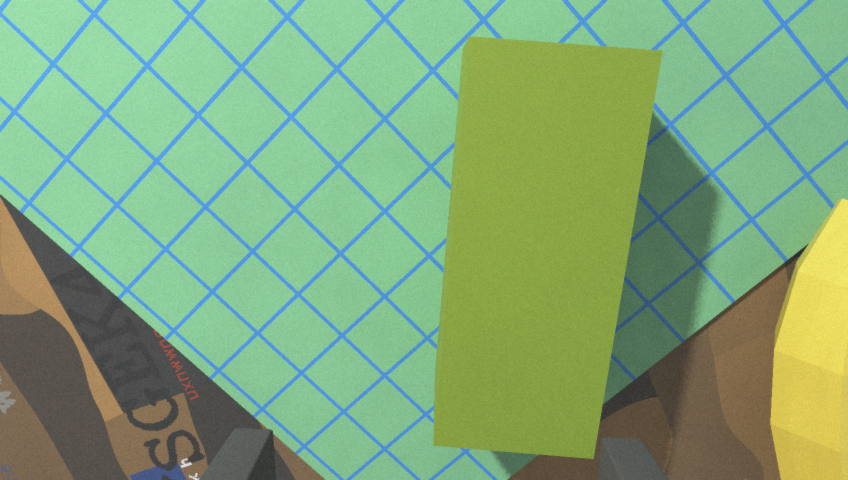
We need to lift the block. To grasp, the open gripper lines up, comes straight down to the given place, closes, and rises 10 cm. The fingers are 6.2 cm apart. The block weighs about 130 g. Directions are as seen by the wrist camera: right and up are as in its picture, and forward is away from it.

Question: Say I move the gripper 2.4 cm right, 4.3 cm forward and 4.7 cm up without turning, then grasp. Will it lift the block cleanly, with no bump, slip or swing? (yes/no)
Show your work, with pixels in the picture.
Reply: Open fingertips: (407, 233) and (639, 237)
Their height above the table: 1.3 cm
Way in: clear.
The fingers overlap it by 2.5 cm from their tips.
Width at the pads: 4.0 cm
Once gripped, the pads press on it head-on.
Weight: about 130 g
Center of mass: (525, 245), 0.2 cm horizontally from the middle of where it's gripped
The pads can hold that.
Answer: yes
